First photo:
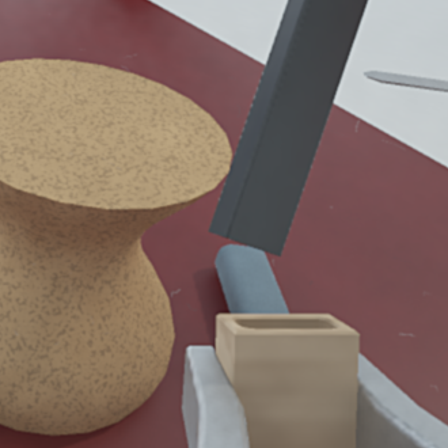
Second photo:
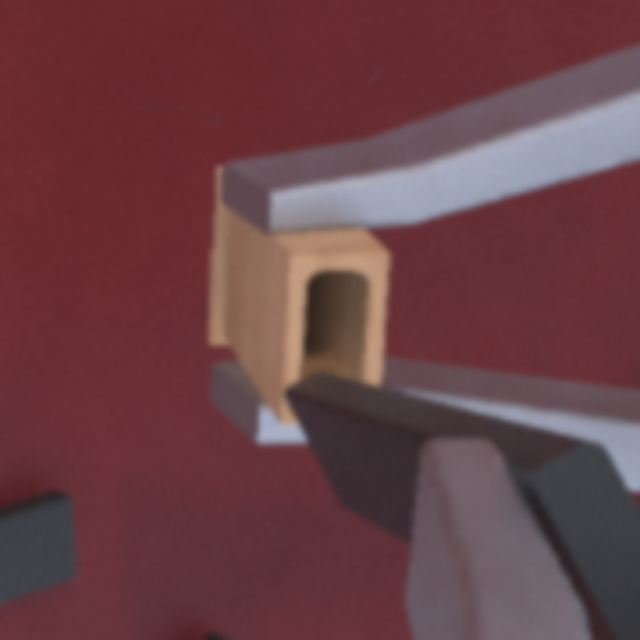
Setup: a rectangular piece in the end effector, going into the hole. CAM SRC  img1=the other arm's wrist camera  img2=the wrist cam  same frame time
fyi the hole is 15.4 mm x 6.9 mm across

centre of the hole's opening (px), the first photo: [284, 322]
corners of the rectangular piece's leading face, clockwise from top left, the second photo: [280, 390], [323, 367], [388, 489], [344, 512]
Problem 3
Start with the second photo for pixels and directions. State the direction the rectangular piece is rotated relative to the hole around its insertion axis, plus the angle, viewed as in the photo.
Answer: counterclockwise, 27°
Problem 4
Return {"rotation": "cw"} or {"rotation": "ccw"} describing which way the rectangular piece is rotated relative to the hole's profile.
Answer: {"rotation": "ccw"}
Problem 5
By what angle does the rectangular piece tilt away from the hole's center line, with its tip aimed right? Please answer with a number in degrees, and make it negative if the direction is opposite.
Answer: 4
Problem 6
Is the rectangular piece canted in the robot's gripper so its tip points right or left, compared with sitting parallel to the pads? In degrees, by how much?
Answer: 1° left
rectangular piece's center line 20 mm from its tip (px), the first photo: [283, 130]
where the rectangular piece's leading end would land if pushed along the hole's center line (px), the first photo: [242, 316]
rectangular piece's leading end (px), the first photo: [244, 244]
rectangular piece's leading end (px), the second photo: [334, 439]
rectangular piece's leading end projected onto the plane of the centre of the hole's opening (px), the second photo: [300, 391]
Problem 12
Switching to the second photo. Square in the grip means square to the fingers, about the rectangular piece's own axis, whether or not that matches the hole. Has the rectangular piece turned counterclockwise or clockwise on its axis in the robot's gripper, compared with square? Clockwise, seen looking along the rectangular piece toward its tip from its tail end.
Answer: counterclockwise
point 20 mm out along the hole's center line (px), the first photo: [288, 199]
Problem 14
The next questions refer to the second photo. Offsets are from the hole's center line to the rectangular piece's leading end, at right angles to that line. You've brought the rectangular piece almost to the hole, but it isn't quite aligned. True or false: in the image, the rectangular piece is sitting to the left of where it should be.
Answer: True
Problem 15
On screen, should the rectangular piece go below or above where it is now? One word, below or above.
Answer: above
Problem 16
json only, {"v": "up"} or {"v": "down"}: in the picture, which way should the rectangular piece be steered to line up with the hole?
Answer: {"v": "up"}
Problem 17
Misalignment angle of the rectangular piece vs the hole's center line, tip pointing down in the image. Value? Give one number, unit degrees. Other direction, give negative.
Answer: 19
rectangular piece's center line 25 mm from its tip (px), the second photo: [397, 466]
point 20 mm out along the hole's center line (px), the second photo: [396, 417]
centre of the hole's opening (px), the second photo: [335, 340]
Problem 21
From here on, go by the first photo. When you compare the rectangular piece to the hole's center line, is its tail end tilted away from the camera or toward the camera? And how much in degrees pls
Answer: 10° away
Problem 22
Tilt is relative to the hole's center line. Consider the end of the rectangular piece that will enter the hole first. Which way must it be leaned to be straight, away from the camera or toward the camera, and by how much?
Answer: Away from the camera, 10°
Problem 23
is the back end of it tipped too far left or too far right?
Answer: right
